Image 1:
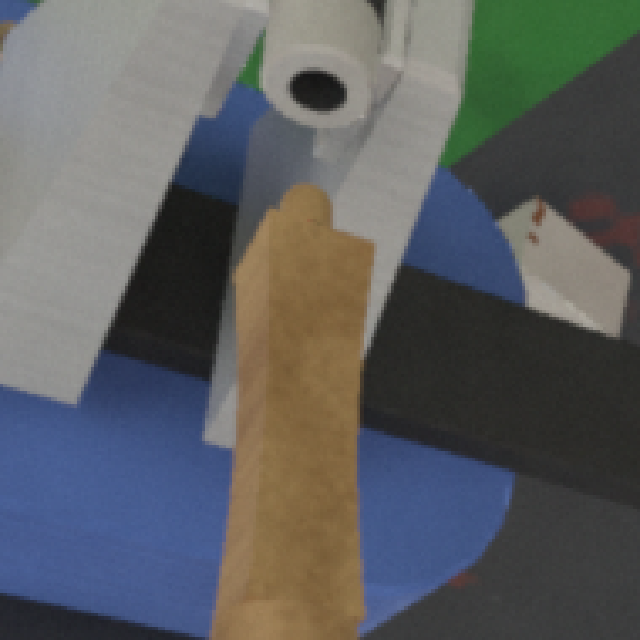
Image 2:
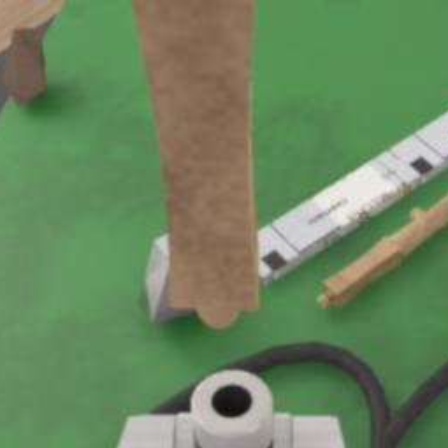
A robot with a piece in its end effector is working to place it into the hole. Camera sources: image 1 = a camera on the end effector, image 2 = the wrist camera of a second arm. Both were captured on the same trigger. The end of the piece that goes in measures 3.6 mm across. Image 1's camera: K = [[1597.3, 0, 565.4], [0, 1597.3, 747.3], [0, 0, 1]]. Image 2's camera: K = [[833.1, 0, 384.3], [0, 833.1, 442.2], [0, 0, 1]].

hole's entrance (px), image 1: [318, 91]
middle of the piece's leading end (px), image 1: [307, 198]
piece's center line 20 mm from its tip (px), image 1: [294, 453]
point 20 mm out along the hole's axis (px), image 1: [294, 328]
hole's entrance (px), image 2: [231, 401]
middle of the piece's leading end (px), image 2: [218, 316]
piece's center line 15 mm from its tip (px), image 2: [210, 183]
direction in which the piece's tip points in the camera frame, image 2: [-0.12, 0.54, 0.83]
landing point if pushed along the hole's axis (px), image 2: [226, 385]
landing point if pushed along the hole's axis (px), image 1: [319, 70]
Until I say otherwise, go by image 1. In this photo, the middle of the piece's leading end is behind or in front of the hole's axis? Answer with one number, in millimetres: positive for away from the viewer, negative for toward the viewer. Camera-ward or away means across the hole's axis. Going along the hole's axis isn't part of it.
-2
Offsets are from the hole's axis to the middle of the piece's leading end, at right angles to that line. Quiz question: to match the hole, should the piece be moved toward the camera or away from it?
Away from it
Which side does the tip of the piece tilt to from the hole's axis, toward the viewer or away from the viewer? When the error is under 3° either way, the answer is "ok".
ok
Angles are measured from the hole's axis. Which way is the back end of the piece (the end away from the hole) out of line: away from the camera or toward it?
Toward it
